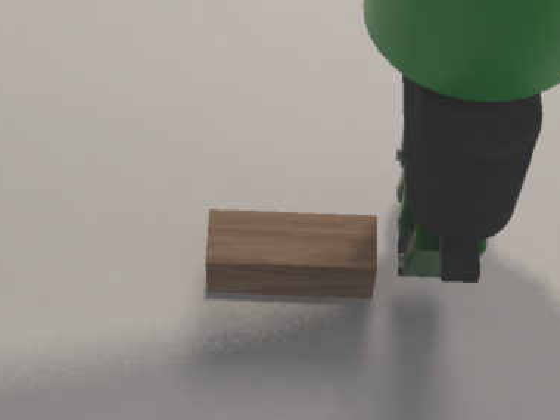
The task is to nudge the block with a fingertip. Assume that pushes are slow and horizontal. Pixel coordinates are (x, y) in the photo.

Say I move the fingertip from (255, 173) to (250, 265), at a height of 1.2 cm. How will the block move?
It slides, and turns counterclockwise by about 45° (seen from above).
